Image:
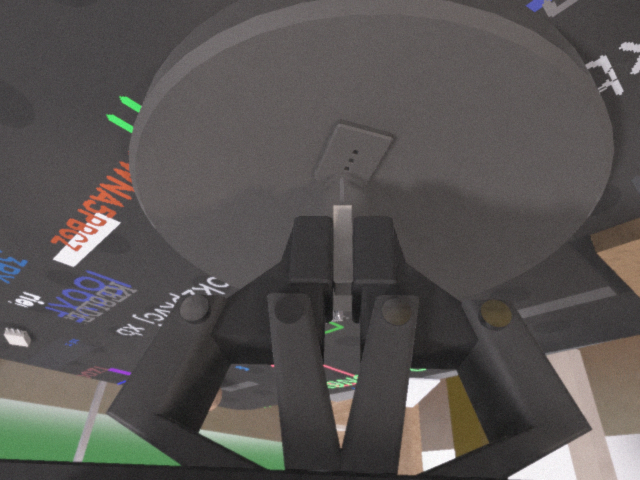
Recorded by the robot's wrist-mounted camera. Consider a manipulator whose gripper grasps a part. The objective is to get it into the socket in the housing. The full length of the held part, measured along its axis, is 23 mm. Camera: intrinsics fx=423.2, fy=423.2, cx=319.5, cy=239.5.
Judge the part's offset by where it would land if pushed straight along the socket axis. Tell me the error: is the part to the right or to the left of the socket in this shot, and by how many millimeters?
To the left, 2 millimeters

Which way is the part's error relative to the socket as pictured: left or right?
Left

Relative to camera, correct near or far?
Near

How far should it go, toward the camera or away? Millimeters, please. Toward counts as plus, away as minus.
+5 mm

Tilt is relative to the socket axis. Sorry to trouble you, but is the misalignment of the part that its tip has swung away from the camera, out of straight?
No

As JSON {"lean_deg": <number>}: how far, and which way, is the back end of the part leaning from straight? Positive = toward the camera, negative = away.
{"lean_deg": -9}

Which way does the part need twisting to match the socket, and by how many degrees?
Clockwise, 19°

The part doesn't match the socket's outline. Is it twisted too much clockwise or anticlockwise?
anticlockwise

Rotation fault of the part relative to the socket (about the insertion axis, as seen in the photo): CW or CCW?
CCW

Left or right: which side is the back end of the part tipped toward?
Right

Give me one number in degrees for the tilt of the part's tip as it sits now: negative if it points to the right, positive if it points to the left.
+2°

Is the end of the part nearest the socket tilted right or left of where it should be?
left
